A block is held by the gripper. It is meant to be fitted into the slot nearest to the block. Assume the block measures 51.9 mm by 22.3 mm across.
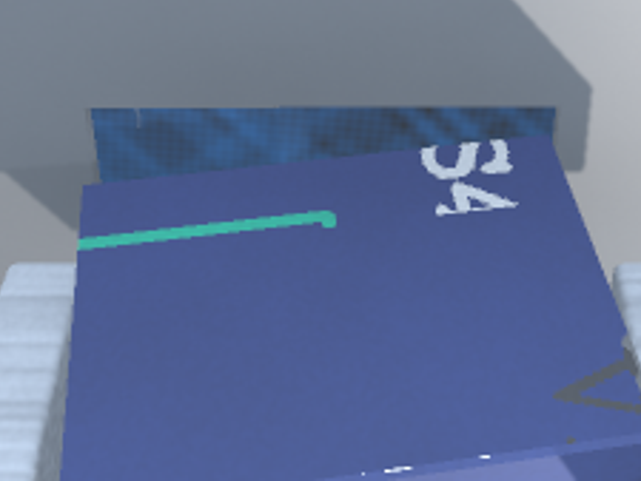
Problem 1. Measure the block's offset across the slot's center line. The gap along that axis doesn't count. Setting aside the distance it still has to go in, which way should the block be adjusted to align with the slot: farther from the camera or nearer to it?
Nearer
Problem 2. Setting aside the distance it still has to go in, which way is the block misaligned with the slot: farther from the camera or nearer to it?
Farther
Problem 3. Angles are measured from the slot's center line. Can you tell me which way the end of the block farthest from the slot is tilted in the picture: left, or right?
Right
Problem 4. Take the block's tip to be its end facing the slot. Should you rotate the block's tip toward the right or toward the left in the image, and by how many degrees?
Toward the right, 8°
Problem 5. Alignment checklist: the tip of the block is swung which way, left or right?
left
